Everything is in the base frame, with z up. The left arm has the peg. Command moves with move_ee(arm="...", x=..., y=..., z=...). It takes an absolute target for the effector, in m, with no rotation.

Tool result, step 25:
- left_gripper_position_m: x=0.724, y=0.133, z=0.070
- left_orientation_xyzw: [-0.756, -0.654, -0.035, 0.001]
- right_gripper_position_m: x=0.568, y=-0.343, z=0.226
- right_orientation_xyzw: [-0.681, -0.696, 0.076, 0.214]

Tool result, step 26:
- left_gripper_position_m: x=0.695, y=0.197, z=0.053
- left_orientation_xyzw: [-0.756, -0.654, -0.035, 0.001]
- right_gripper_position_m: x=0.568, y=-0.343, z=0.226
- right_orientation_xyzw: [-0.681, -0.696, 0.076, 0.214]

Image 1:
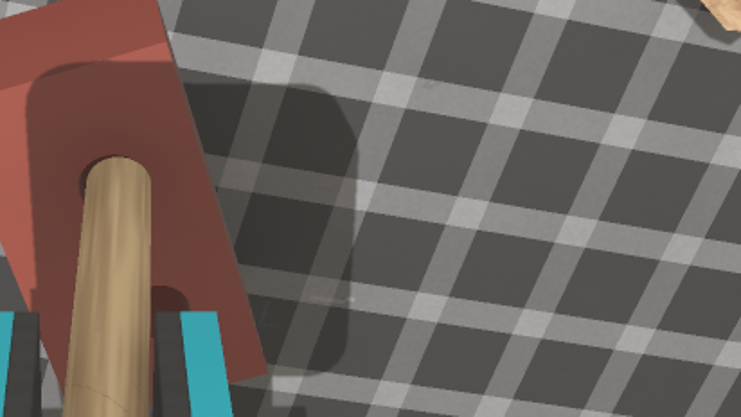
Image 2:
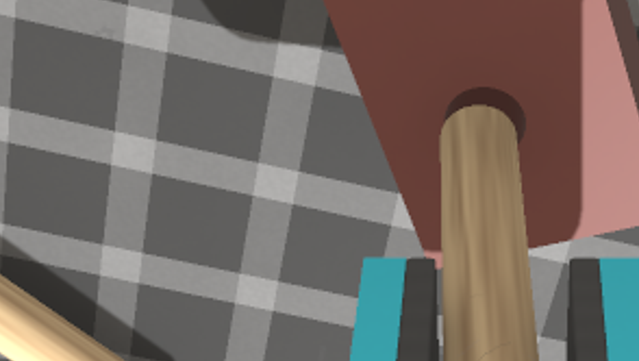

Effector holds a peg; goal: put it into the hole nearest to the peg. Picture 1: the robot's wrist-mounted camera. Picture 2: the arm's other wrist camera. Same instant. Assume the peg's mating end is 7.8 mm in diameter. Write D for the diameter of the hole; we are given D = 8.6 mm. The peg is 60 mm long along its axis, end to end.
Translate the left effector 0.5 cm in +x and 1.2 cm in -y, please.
move_ee(arm="left", x=0.700, y=0.185, z=0.053)

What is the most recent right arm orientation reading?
[-0.681, -0.696, 0.076, 0.214]

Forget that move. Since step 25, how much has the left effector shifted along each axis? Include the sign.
x=-0.029, y=0.064, z=-0.017
